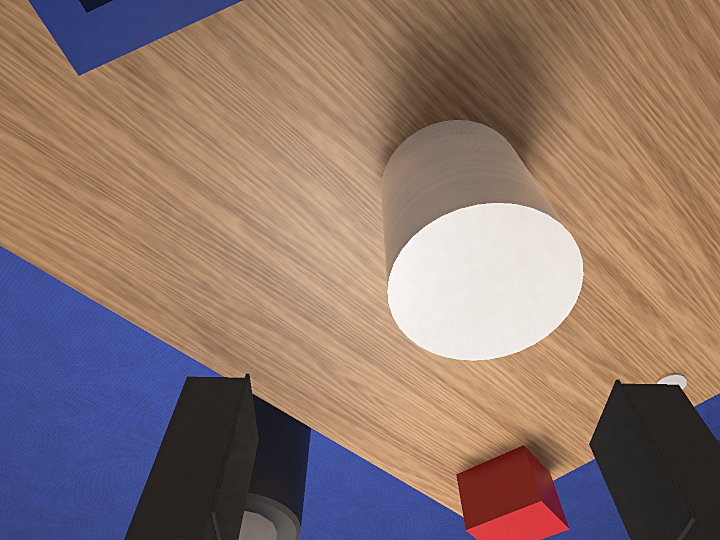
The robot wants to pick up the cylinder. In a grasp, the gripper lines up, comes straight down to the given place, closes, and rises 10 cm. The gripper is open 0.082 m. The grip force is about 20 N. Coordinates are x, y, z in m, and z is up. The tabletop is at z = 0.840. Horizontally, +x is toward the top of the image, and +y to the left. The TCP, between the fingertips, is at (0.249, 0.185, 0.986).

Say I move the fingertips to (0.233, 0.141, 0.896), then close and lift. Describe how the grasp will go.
A finger hits the cylinder on the way in.

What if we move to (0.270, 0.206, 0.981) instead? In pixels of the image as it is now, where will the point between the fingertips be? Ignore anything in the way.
(335, 329)

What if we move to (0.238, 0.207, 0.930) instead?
(342, 304)

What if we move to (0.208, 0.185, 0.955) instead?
(409, 420)

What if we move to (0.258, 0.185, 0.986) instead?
(431, 384)

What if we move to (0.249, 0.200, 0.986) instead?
(361, 410)

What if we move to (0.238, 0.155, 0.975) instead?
(531, 406)

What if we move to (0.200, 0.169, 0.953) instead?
(452, 431)
